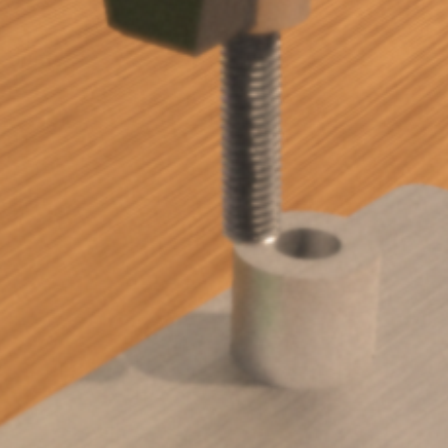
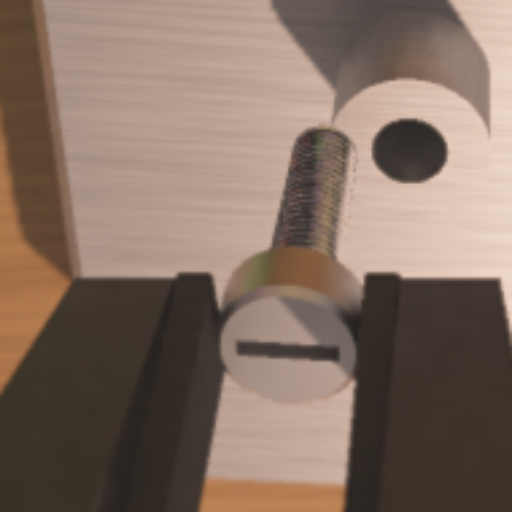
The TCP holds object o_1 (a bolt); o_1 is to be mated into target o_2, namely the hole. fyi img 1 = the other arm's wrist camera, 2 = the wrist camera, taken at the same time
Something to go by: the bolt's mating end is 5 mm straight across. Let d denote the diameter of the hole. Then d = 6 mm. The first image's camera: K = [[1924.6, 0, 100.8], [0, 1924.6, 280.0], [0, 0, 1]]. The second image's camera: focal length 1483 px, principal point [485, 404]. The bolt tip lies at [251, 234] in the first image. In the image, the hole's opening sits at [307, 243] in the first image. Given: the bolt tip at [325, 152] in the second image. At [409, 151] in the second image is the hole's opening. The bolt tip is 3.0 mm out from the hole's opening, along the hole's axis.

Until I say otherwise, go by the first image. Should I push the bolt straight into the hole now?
No. Tilt the bolt's rear end 2° to the right, pivoting on its tip. Move the bolt 0.005 m to the right and 0.004 m further from the camera. Then slide it straight in.
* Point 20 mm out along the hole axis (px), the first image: [318, 23]
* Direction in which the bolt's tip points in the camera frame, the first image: [0.04, 0.88, 0.47]
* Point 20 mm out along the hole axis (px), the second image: [398, 314]
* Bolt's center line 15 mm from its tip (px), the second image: [303, 268]
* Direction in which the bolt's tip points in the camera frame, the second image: [0.01, -0.65, 0.76]
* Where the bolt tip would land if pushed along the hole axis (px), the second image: [328, 131]
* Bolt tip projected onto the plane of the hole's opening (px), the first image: [250, 265]

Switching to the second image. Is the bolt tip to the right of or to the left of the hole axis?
Left

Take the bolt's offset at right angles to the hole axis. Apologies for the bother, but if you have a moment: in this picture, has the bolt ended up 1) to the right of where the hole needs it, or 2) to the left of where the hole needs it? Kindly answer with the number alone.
2
